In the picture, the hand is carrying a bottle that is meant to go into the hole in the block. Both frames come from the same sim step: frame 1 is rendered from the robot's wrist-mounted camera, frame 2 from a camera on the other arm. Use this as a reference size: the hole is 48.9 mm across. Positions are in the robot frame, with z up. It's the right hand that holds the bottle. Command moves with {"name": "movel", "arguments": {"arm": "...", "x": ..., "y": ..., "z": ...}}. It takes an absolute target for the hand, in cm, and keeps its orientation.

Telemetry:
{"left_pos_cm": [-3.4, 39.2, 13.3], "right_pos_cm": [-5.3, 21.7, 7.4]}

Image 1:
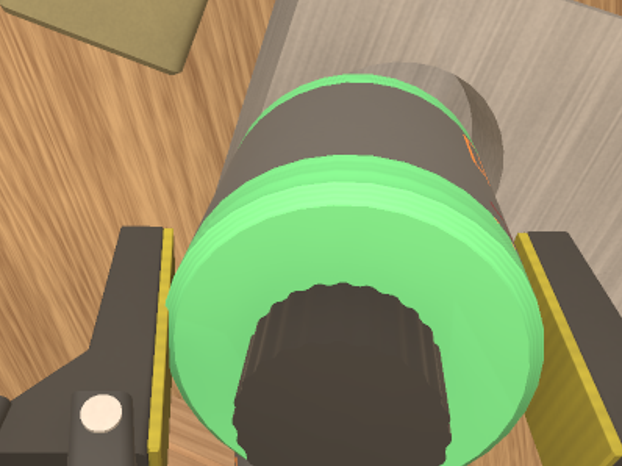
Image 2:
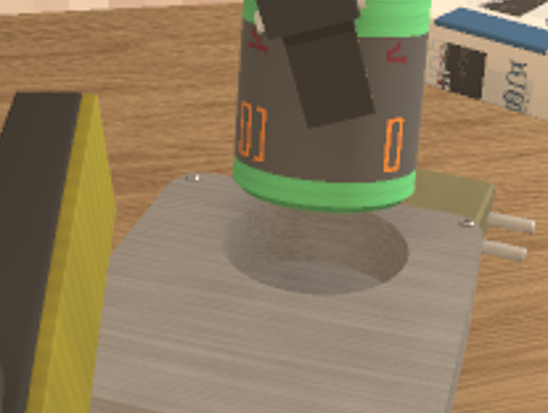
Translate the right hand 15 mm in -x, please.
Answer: {"name": "movel", "arguments": {"arm": "right", "x": -6.8, "y": 21.7, "z": 7.4}}
